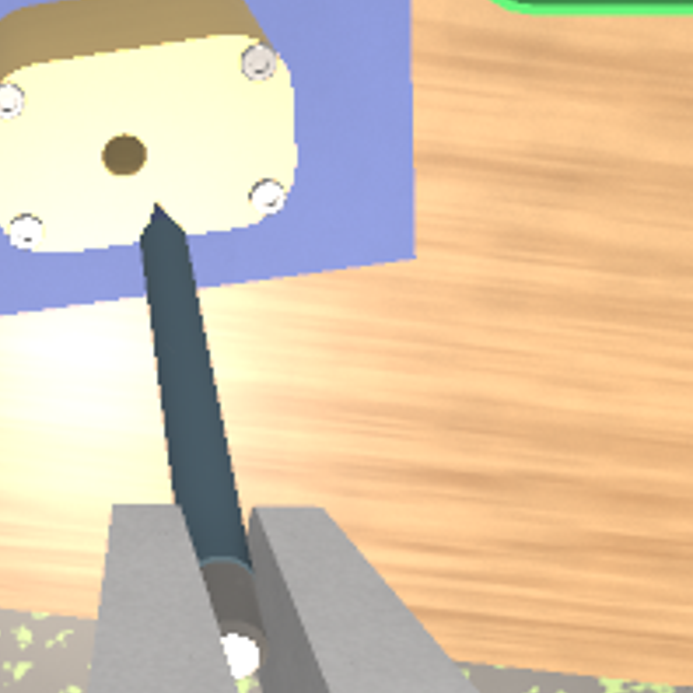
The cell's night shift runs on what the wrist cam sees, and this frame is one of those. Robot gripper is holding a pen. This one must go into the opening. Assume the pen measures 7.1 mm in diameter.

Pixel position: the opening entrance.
(124, 155)

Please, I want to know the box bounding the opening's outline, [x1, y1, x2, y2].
[103, 135, 145, 176]

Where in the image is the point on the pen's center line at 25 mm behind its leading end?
(166, 263)

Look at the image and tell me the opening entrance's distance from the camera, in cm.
29.3 cm

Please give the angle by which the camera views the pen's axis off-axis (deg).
21

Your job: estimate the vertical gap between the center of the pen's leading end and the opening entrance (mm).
31.9

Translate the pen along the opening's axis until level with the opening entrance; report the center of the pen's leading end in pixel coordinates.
(139, 140)

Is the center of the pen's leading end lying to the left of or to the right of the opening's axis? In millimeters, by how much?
3.2 mm right

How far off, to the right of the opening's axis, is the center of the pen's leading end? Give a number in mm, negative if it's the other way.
+3.2

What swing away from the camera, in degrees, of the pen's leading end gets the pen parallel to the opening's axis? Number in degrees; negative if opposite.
-1

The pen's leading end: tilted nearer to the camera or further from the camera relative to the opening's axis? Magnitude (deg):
1° further

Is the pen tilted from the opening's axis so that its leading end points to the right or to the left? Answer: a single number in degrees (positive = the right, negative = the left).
+2

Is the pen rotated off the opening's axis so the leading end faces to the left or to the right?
Right
